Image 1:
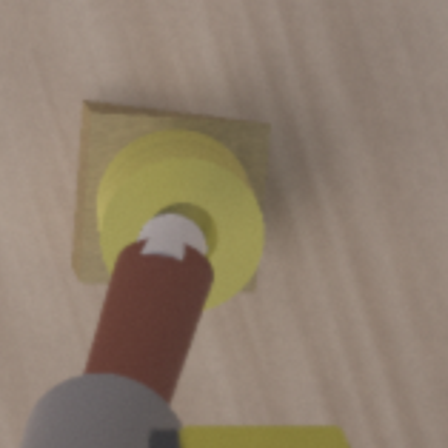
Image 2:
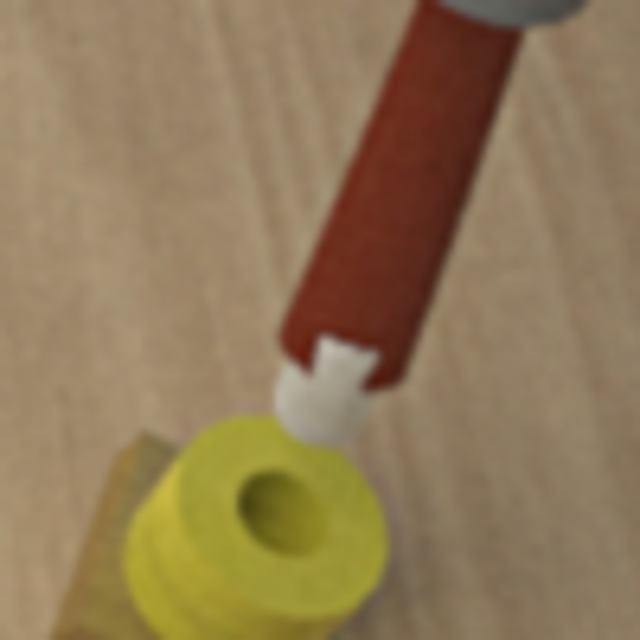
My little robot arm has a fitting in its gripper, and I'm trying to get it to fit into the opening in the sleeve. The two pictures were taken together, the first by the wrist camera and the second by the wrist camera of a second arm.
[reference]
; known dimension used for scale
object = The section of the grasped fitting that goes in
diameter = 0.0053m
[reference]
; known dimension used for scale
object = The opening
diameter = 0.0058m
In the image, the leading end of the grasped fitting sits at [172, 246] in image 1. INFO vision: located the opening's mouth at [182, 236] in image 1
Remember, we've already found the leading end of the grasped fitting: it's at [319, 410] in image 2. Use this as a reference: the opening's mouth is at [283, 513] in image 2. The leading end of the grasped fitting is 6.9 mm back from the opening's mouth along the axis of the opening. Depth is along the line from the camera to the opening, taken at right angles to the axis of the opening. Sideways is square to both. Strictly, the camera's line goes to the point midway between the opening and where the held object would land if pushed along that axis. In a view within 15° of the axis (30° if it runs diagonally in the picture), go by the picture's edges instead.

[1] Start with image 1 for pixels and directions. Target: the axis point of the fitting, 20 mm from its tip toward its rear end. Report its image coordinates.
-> [135, 360]
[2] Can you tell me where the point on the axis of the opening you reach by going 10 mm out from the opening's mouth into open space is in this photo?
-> [194, 287]
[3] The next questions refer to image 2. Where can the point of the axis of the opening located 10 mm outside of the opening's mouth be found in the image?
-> [364, 416]
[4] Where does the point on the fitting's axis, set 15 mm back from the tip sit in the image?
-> [394, 220]
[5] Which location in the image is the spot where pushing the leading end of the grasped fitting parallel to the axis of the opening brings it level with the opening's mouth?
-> [266, 477]
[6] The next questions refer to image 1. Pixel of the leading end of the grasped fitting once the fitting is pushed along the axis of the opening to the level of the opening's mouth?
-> [164, 213]
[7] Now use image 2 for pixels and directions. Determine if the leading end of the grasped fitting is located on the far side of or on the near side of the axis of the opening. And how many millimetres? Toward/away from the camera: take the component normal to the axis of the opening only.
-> 1.3 mm to the far side
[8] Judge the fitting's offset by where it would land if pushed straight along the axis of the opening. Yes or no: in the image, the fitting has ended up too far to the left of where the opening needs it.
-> Yes
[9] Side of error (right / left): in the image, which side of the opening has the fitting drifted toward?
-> Left
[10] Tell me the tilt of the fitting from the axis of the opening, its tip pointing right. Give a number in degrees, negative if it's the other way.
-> +11
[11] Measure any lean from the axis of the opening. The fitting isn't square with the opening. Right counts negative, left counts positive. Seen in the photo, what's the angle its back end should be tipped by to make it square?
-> -11°
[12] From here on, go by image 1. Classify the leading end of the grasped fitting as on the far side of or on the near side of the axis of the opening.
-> Near side
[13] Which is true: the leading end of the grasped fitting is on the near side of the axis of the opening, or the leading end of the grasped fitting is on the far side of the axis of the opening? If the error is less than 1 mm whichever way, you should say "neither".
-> Near side
